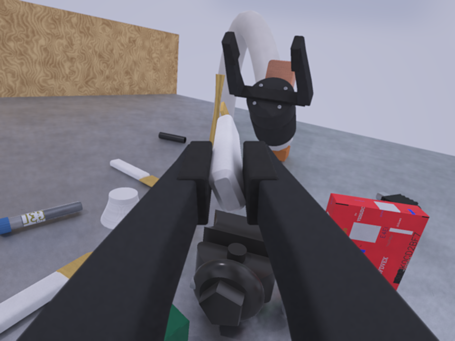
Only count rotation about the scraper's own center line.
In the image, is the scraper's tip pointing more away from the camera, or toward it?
away
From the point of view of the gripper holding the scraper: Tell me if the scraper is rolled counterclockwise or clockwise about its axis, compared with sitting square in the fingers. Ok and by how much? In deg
counterclockwise, 21 degrees
